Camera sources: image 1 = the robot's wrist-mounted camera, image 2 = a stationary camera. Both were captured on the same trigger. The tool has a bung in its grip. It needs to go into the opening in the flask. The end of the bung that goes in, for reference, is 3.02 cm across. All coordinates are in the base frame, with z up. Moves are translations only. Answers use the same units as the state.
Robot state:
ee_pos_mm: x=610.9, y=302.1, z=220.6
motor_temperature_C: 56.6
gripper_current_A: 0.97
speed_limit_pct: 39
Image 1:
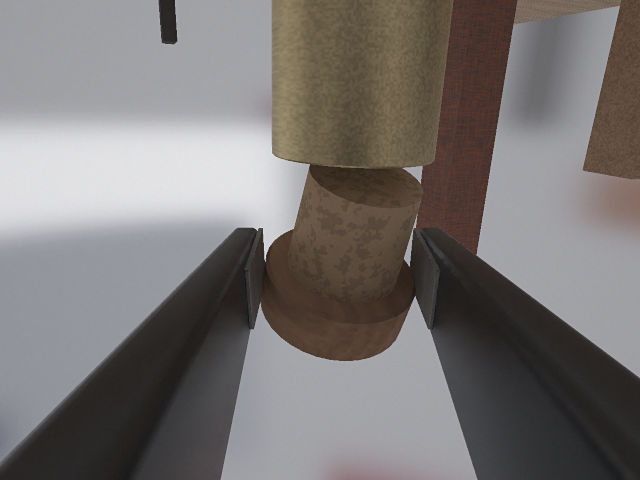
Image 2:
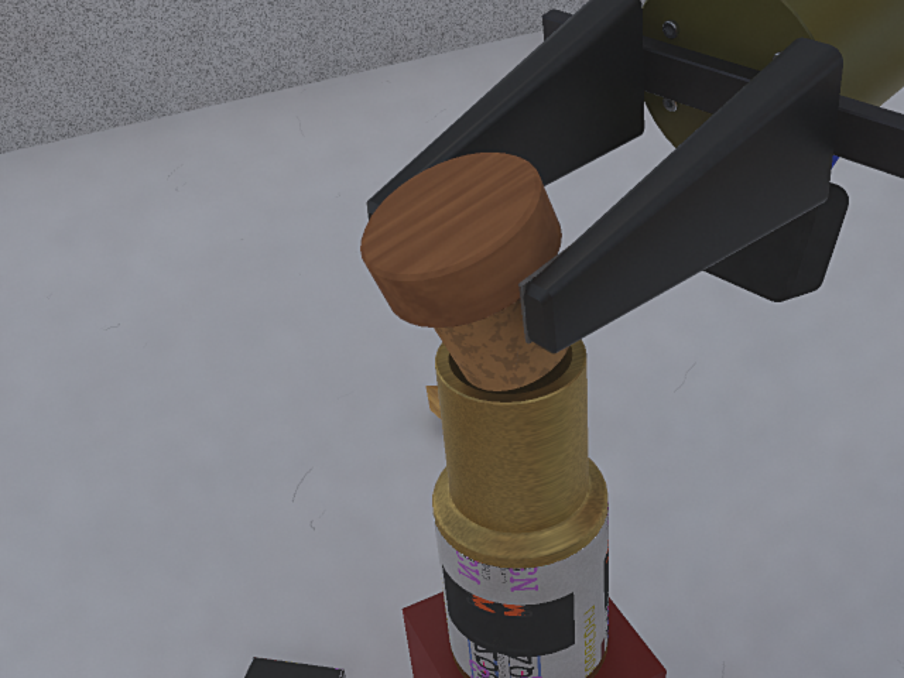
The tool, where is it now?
x=610.9, y=302.1, z=220.6
